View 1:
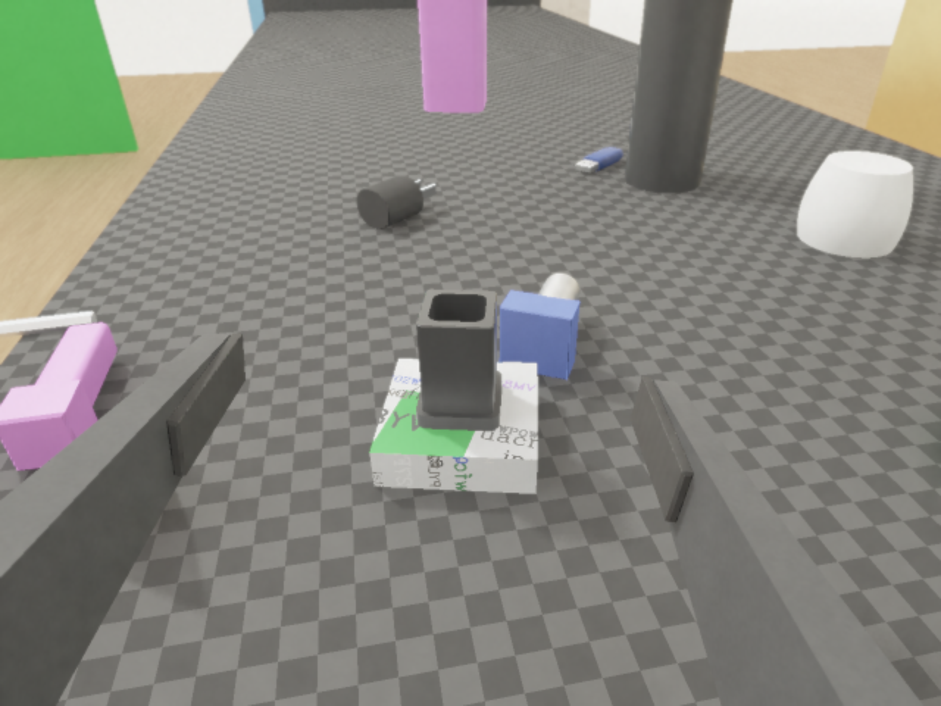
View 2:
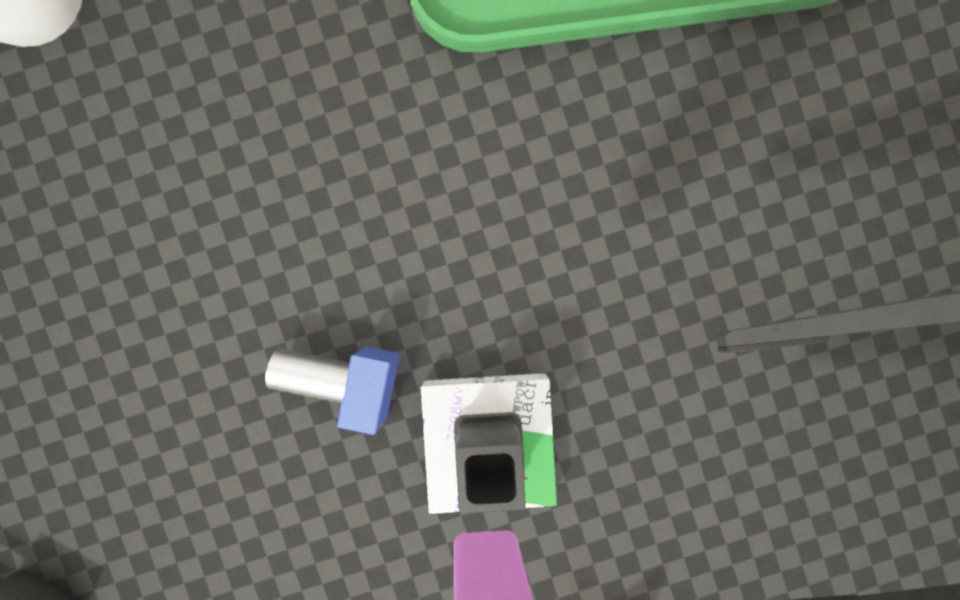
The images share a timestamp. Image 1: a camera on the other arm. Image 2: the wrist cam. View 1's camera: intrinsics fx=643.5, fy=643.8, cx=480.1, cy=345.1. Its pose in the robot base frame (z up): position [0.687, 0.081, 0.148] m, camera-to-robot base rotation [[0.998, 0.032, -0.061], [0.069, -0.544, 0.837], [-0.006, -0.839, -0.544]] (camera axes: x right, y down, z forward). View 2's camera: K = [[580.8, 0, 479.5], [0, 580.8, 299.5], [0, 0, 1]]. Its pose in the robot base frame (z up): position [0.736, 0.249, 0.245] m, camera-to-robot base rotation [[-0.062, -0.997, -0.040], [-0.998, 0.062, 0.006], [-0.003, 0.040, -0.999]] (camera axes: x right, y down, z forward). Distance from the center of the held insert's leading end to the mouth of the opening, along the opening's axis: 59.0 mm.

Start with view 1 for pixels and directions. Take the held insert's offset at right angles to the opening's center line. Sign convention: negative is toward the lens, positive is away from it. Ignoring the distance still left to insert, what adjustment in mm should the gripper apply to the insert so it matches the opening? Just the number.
-1.6
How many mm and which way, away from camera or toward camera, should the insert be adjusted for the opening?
1.6 mm toward the camera.
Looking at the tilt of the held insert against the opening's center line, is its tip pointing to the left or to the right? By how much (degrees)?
0 degrees
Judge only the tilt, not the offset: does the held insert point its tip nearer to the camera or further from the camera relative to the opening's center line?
further
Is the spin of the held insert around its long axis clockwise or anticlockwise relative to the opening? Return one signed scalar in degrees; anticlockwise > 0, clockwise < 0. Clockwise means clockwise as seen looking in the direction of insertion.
-1
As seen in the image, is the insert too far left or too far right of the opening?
Too far right
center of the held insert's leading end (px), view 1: (456, 103)
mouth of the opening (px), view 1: (458, 307)
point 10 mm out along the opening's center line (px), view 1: (457, 277)
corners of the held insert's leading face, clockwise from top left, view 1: (431, 95), (487, 96), (482, 112), (422, 111)
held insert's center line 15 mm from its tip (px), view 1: (454, 40)
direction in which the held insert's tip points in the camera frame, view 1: [0.01, 0.81, 0.59]
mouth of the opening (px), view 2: (490, 478)
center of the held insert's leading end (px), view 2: (486, 563)
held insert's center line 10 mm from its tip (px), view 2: (489, 585)
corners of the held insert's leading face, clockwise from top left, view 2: (453, 533), (516, 530), (519, 592), (456, 596)
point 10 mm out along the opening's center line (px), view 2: (490, 489)
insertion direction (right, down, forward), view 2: [0.00, -0.04, 1.00]
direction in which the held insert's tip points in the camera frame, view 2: [-0.05, -0.03, 1.00]
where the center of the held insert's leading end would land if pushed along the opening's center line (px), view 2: (485, 476)
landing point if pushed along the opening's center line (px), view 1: (461, 304)
